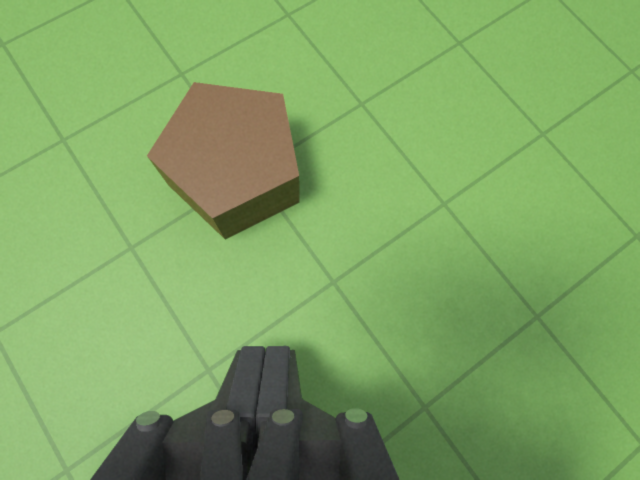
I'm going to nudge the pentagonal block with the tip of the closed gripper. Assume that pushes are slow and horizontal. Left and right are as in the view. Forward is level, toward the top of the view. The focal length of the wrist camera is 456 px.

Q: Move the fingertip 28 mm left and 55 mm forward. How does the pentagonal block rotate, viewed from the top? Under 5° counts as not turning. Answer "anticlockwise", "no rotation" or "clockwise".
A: clockwise

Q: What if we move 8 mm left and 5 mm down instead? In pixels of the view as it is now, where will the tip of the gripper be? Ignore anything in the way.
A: (238, 369)

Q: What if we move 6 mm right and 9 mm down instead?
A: (287, 369)

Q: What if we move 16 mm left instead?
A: (206, 370)

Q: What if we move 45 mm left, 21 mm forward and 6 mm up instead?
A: (103, 290)

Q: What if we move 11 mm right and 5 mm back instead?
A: (305, 389)
